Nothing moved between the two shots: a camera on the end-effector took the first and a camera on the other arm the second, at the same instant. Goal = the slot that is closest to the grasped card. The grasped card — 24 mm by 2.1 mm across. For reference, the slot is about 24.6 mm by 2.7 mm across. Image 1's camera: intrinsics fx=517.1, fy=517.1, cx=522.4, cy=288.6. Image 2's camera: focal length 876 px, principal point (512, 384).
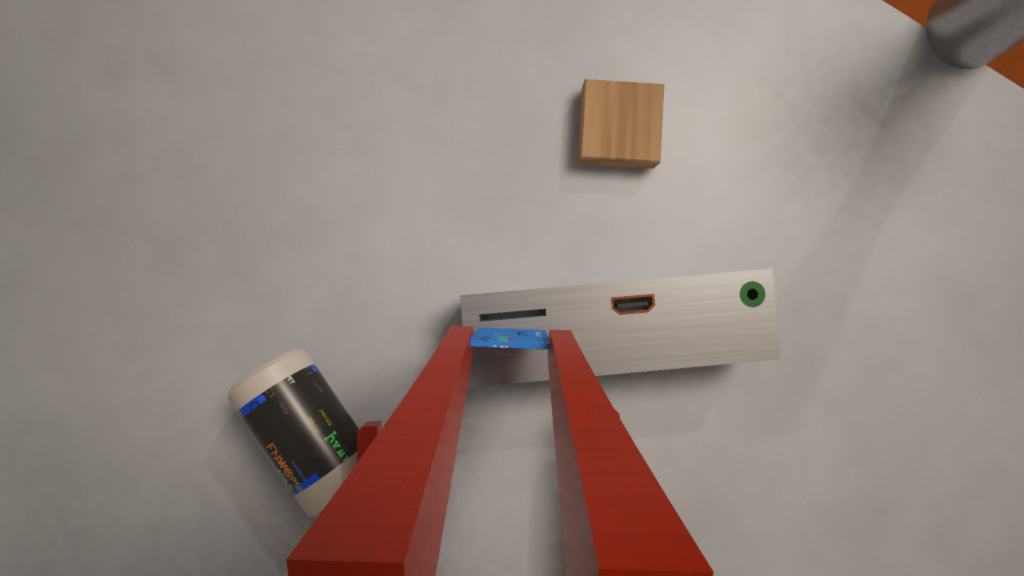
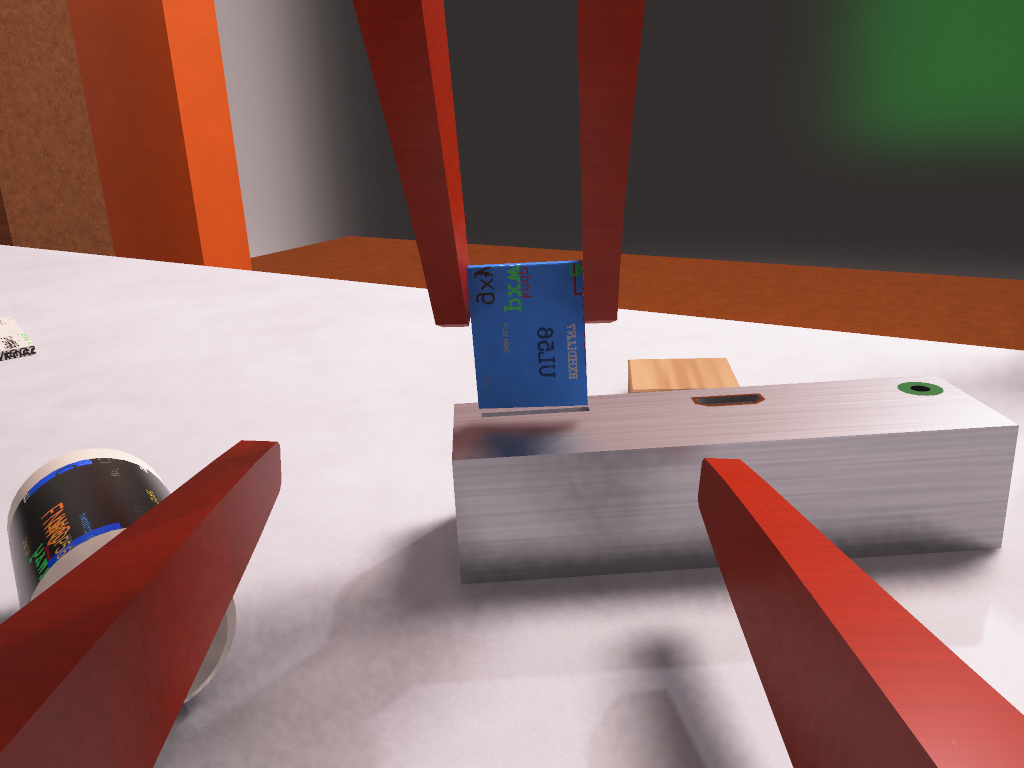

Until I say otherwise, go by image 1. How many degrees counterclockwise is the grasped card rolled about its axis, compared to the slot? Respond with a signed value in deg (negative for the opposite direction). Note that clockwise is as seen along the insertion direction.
-7

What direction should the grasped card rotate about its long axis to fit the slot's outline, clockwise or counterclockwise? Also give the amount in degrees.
Counterclockwise, 7°

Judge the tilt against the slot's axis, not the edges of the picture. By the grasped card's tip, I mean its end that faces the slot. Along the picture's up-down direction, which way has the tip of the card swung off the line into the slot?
Upward

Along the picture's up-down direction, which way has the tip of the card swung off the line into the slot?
Upward

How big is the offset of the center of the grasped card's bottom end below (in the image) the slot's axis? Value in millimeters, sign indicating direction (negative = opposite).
5.8

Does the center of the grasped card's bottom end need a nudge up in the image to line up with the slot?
Yes
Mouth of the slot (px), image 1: (512, 315)
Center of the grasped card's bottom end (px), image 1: (512, 331)
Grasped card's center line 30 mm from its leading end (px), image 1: (510, 343)
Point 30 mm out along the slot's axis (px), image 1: (512, 318)
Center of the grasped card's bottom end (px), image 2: (533, 405)
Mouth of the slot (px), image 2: (535, 412)
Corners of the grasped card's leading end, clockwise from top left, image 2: (479, 405), (587, 401), (587, 405), (478, 409)
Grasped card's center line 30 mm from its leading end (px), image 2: (524, 273)
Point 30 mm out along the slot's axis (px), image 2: (530, 282)
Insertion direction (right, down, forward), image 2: [0.05, 0.95, 0.32]
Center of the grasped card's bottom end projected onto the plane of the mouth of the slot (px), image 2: (533, 421)
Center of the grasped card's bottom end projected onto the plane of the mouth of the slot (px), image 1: (512, 330)
